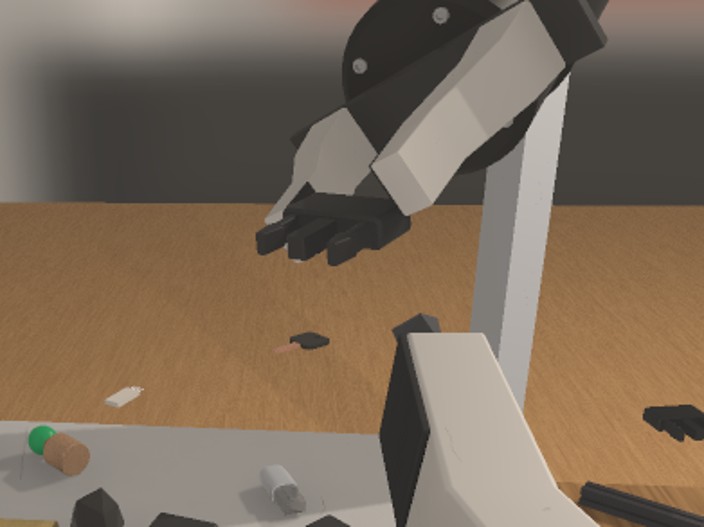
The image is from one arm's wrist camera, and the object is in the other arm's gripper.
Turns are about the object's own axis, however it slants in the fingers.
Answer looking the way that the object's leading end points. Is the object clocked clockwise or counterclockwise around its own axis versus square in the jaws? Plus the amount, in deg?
26° counterclockwise
